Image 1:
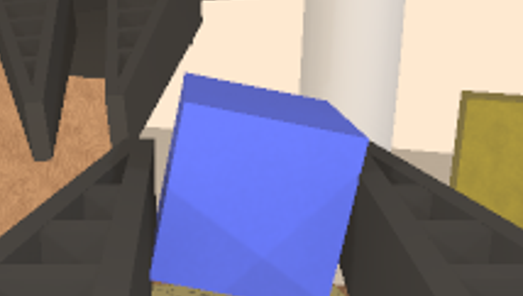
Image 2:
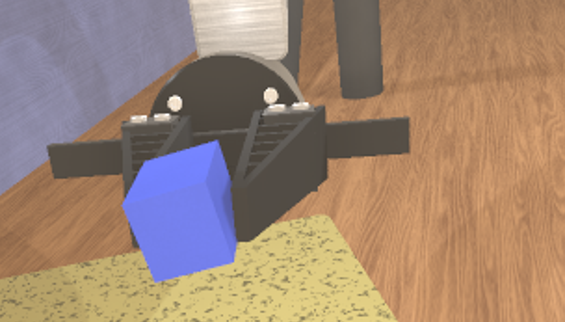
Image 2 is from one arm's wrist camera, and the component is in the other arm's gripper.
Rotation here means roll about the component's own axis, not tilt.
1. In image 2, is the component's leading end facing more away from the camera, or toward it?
Toward
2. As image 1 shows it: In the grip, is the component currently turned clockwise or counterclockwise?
Clockwise
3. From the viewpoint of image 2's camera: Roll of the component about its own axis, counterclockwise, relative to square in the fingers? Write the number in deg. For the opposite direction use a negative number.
11.4
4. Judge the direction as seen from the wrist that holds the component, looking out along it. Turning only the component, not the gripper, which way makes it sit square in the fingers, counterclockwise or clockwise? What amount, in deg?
Counterclockwise, 11.4°
